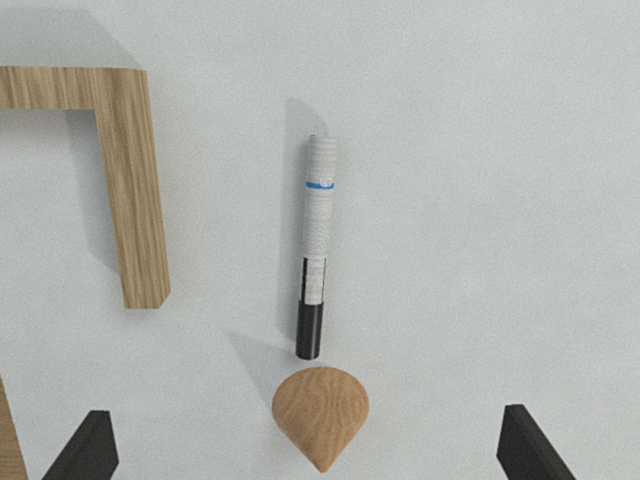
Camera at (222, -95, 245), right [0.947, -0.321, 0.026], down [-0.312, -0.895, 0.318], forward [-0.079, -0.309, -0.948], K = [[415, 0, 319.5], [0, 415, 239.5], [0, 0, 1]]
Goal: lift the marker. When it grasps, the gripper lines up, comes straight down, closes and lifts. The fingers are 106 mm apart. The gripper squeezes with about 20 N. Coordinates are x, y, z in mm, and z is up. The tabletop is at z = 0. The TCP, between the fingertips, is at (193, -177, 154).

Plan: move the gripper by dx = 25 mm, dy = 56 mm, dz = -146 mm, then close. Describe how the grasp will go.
It's held firmly, and lifts cleanly.

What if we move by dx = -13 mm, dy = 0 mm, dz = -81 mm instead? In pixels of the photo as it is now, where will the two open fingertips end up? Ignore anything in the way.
(166, 309) and (396, 308)
